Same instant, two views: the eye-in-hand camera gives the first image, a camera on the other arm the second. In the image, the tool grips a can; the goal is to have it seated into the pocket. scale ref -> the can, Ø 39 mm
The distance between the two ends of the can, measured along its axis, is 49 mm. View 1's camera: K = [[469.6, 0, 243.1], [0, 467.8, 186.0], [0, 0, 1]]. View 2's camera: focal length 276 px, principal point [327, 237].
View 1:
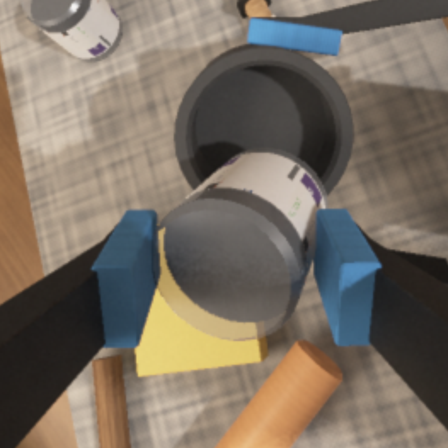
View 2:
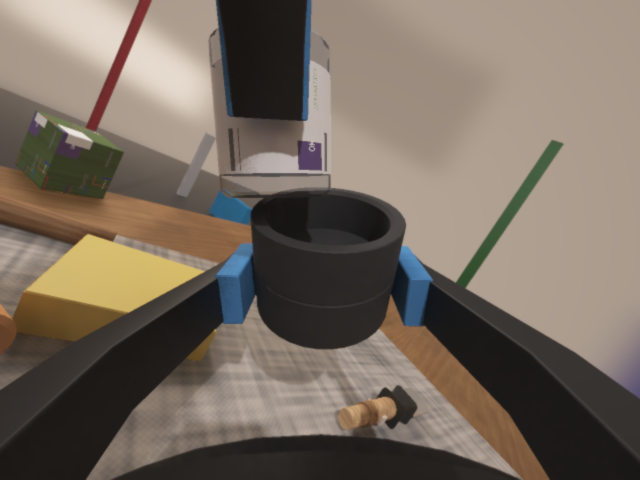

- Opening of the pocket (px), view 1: [264, 140]
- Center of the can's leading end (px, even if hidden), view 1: [270, 202]
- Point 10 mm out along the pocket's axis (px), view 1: [265, 147]
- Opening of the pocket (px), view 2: [329, 211]
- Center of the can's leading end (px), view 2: [277, 195]
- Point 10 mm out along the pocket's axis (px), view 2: [330, 187]
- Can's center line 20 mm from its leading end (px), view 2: [275, 138]
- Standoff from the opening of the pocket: 7.0 mm
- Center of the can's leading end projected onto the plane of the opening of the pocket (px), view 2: [278, 213]
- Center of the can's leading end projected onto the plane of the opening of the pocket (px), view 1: [268, 195]
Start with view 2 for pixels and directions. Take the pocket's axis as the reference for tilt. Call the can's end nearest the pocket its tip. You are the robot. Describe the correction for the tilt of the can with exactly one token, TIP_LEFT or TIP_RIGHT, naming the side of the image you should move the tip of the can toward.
TIP_LEFT
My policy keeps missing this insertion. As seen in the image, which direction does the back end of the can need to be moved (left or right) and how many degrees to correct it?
Right, 3 degrees
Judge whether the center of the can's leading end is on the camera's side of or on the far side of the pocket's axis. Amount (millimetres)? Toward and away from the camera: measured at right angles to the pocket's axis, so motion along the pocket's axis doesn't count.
Camera's side, 3.1 mm
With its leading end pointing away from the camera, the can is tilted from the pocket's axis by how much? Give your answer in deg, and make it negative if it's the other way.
-18
